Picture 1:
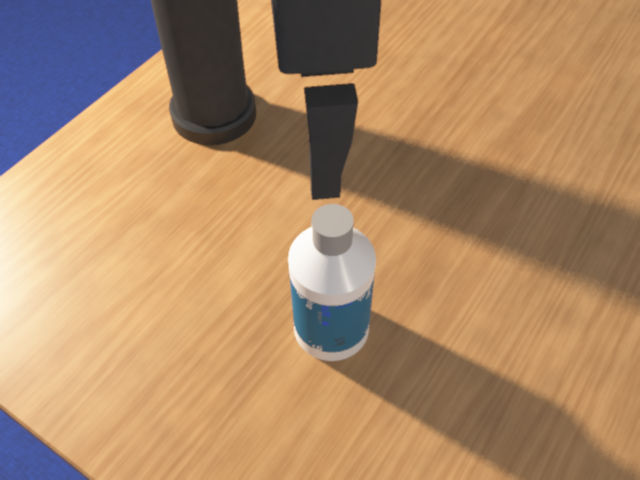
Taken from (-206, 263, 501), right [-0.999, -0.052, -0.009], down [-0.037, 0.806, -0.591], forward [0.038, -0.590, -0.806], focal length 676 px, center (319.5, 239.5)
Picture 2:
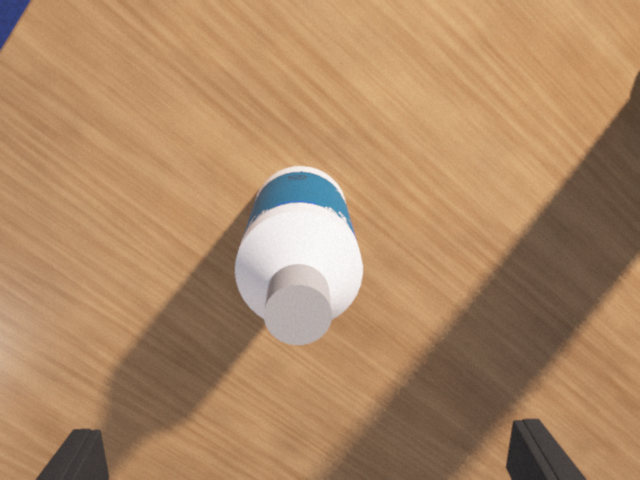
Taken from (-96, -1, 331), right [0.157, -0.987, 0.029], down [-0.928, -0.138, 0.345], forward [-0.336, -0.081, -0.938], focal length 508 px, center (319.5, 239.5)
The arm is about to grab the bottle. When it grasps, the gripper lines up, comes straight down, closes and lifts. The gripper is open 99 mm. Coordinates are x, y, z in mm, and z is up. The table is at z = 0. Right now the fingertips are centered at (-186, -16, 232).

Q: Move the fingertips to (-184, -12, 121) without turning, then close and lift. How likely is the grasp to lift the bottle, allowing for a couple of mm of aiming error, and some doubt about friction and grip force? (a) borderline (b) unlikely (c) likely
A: a

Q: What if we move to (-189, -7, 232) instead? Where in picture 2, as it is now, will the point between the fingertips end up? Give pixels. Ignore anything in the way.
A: (271, 456)

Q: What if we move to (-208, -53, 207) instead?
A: (416, 456)
